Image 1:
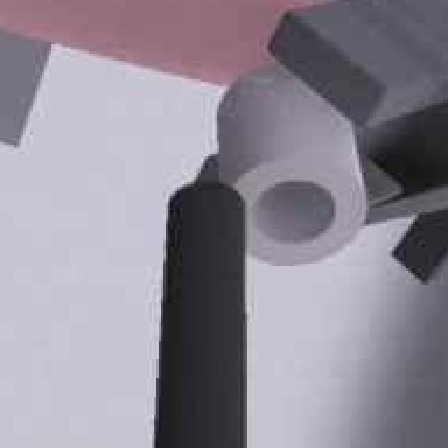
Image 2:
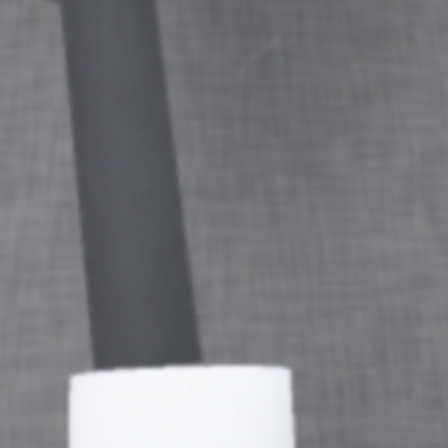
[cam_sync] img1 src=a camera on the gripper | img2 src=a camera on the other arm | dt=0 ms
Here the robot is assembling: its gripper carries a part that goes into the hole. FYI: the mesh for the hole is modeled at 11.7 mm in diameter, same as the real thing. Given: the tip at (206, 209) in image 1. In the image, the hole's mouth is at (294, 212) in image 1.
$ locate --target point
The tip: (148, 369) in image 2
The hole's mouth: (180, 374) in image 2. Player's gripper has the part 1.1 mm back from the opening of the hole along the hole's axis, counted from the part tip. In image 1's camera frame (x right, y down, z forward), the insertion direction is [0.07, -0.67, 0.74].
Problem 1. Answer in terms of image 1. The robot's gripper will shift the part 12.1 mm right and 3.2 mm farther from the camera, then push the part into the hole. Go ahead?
No. Tilt the part's rear end 3 degrees right and 5 degrees closer to the camera, pivoting on its tip. Then make that move, and push it straight in.
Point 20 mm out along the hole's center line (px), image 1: (307, 311)
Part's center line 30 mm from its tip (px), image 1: (201, 378)
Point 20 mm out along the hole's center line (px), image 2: (174, 153)
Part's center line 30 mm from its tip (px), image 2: (116, 79)
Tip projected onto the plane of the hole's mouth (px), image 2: (148, 382)
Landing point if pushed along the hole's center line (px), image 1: (206, 204)
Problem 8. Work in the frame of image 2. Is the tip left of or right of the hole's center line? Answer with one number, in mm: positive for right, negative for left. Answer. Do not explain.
-3.0
